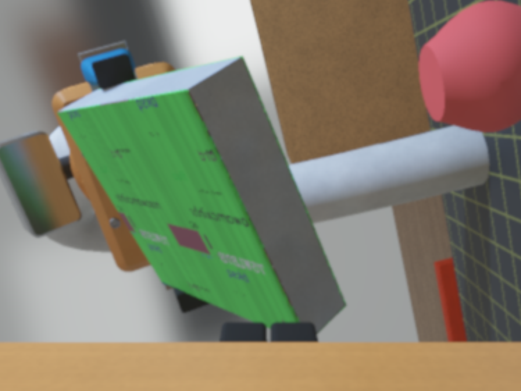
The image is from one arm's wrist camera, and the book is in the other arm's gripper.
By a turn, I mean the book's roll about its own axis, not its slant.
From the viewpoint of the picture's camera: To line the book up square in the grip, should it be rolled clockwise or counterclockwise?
clockwise
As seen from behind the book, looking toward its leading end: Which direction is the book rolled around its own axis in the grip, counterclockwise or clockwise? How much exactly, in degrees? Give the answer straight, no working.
clockwise, 11°
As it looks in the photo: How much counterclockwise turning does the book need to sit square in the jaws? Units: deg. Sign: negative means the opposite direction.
-11
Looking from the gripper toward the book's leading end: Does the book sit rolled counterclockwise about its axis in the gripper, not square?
no
